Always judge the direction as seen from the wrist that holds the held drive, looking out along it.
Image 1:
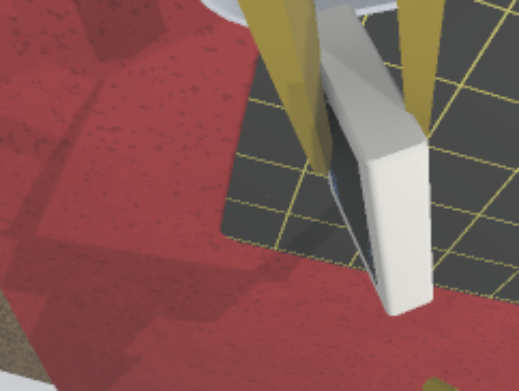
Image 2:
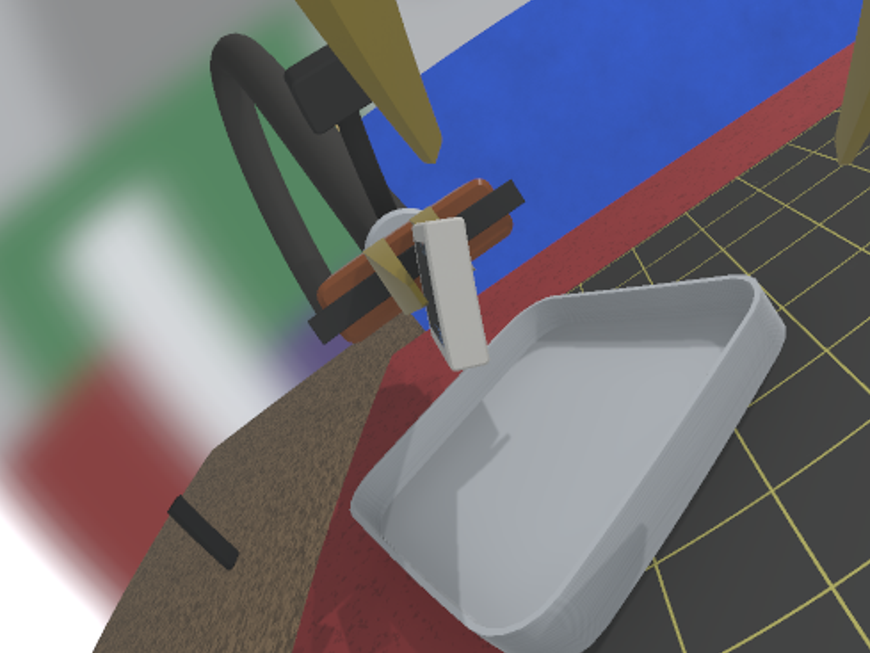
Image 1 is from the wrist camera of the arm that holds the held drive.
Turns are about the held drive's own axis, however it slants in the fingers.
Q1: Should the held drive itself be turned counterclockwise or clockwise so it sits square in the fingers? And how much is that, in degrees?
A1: clockwise, 24.8 degrees
